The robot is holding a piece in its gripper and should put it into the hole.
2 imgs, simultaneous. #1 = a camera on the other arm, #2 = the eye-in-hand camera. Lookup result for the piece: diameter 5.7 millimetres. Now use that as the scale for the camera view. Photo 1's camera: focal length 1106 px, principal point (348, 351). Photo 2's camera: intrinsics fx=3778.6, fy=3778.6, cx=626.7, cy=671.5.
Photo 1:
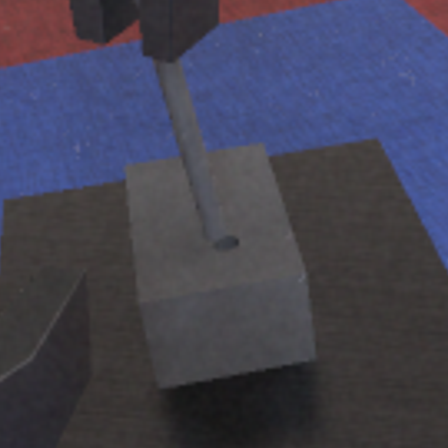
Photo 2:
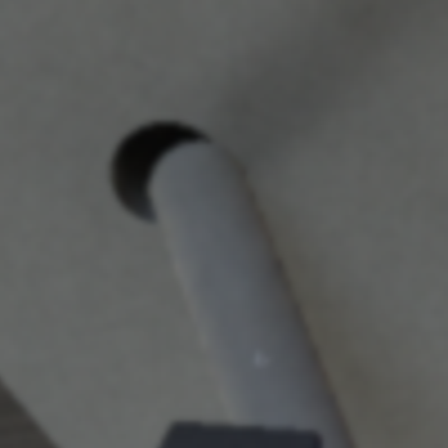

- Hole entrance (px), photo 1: (225, 243)
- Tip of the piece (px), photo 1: (217, 235)
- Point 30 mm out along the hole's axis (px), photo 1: (205, 126)
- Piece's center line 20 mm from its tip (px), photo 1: (194, 155)
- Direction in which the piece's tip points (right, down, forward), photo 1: [0.20, 0.84, 0.51]
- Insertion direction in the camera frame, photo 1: [0.08, 0.79, 0.61]
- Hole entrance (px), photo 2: (166, 173)
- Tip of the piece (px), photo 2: (198, 186)
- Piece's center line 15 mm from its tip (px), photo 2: (244, 306)
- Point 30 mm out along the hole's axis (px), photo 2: (168, 405)
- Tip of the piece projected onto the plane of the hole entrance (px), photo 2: (198, 173)
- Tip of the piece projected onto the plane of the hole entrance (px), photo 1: (218, 241)
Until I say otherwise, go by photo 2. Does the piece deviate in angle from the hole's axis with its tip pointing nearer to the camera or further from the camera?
Nearer
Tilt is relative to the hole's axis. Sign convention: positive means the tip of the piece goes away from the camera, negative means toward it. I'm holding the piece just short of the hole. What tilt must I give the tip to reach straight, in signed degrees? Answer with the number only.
3
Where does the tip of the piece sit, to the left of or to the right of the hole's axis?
Right
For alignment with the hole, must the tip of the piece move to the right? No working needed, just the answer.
No
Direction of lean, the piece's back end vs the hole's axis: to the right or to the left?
Right
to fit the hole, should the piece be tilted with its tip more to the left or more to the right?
right
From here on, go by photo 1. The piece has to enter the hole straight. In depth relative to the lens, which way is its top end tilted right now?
Away from the lens
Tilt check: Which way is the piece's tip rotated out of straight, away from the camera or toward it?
The tip is rotated 7° toward the camera.
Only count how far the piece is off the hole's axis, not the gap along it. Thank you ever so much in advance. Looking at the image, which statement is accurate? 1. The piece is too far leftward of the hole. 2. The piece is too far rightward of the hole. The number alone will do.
1
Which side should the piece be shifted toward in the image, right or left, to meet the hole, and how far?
Right, 2 mm
